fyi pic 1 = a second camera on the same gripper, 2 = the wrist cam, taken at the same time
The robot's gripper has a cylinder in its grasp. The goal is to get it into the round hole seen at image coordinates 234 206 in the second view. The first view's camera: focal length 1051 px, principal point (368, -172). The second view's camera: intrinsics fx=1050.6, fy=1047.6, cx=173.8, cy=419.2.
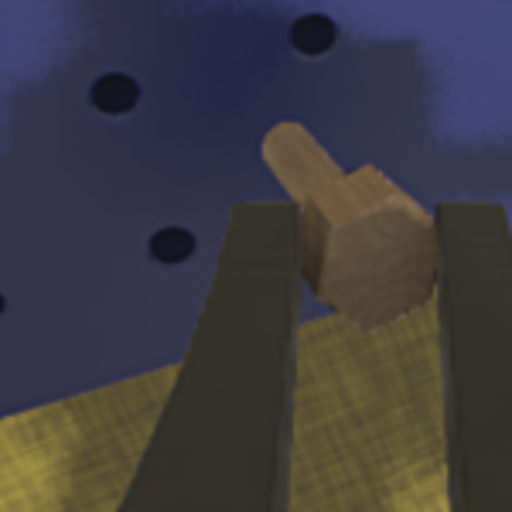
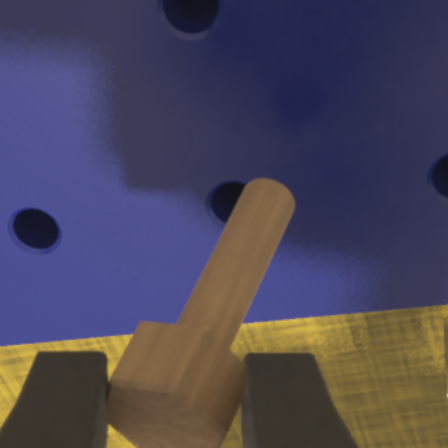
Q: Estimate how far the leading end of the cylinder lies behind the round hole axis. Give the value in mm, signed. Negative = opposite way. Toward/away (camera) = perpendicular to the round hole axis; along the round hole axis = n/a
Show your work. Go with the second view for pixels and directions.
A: The second view: tip at (269, 199), round hole at (234, 206)
The first view: tip at (286, 146), round hole at (314, 37)
Let g be the gap along the axis, d the offset away from the second view's camera, and s the offset to the right in the second view
s ≈ 3.9 mm
In the second view it looks -1.6 mm out along the axis: 0.53 g + 0.85 d - 0.02 s = -1.6
In the first view it looks 12.6 mm out along the axis: 0.48 g - 0.84 d - 0.25 s = 12.6
Solving: g = 12.0 mm, d = -9.3 mm
Answer: -9.3
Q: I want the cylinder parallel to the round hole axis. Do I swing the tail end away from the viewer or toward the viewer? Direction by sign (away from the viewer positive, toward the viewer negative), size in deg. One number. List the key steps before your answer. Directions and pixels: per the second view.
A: Tip at (269, 199)
30 mm back along its center line: (173, 398)
If it were straight, that would be at (239, 366)
The difference has a component of 54.6 px away from the viewer
At about 7.74 px/mm, that's 54.6 / 7.74 = 7.1 mm
Its tail end leans asin(7.1 / 30) = 14° that way, so its tip points toward the viewer
Answer: -14
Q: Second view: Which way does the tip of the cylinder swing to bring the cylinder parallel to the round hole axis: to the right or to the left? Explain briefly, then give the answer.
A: Tip at (269, 199)
30 mm back along its center line: (173, 398)
If it were straight, that would be at (239, 366)
The difference has a component of 58.7 px to the left
At about 10.34 px/mm, that's 58.7 / 10.34 = 5.7 mm
Its tail end leans asin(5.7 / 30) = 11° that way, so its tip points to the right
Answer: left
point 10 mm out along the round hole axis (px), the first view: (322, 74)
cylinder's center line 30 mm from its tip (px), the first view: (370, 250)
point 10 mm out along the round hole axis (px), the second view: (225, 249)
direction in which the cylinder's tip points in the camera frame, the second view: [0.37, -0.77, 0.52]
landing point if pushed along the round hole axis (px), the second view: (278, 148)
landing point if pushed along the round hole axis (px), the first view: (279, 96)
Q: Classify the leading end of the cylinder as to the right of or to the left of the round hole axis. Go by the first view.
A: left
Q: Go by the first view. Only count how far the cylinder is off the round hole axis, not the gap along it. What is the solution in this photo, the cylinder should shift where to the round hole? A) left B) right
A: B
